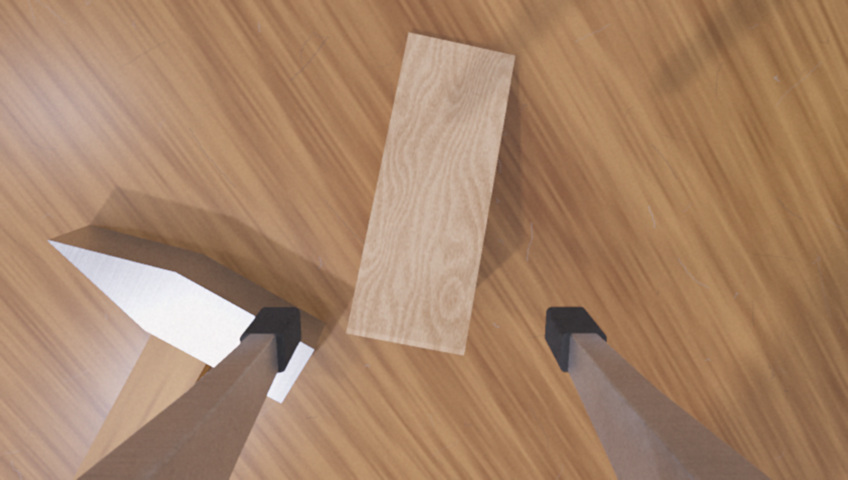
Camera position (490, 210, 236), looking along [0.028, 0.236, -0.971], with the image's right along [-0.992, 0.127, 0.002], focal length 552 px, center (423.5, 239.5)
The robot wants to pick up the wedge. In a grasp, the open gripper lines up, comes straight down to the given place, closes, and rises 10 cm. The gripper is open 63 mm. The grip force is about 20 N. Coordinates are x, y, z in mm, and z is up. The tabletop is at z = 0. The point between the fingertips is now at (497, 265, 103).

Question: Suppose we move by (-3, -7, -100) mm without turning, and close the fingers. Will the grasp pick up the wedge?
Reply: Yes.

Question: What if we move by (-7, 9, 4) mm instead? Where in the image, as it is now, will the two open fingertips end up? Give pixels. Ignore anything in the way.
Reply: (331, 358) and (578, 358)

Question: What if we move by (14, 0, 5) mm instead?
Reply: (240, 339) and (492, 338)

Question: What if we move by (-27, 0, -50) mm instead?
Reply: (409, 259) and (591, 258)

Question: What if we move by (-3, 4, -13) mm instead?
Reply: (322, 319) and (545, 318)
